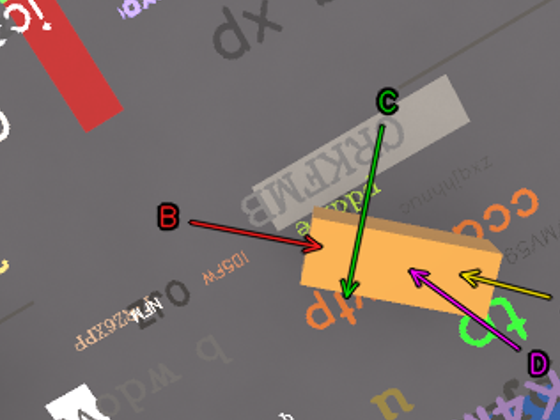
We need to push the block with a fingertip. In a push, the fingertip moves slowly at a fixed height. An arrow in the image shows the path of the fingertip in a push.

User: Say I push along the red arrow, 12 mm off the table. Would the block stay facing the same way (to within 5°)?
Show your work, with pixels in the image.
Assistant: The push goes from (191, 222) to (319, 246).
In the image, it goes mostly right.
The center of mass is at (397, 261).
The push's line passes through the center of mass.
Pushing right, through the center of mass, slides it with almost no turn.
Answer: Yes
